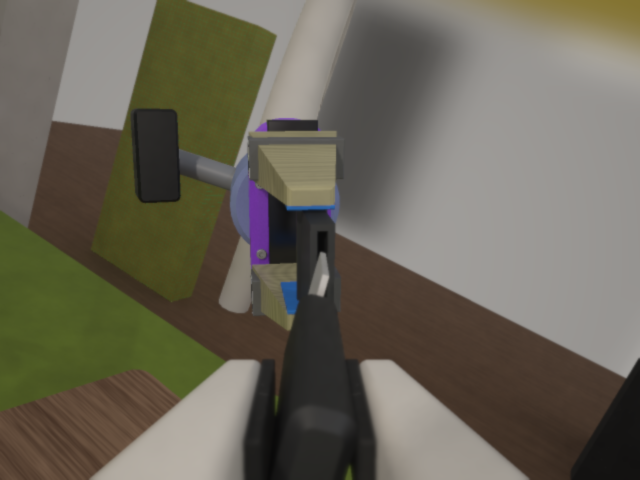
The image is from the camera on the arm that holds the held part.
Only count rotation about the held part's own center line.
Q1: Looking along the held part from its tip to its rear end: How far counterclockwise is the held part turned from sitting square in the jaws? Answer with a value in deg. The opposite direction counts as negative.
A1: +15
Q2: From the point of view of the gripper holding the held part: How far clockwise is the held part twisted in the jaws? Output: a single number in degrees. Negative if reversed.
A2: +15
